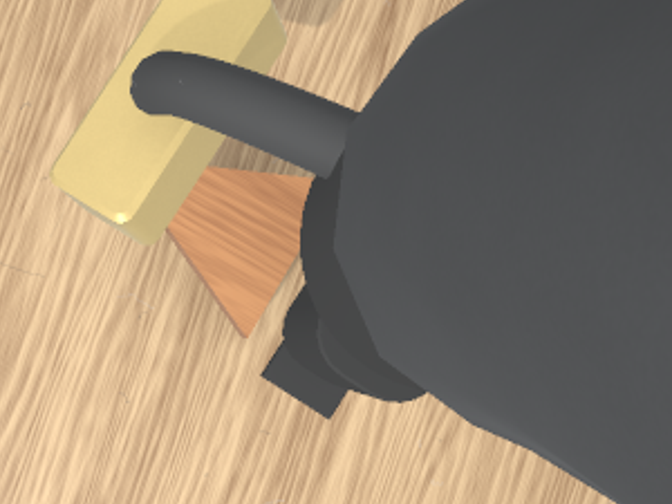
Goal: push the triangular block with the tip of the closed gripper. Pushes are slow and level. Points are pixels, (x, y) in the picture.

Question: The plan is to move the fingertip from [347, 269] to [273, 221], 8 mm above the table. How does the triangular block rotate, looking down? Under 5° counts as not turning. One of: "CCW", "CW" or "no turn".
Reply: CCW
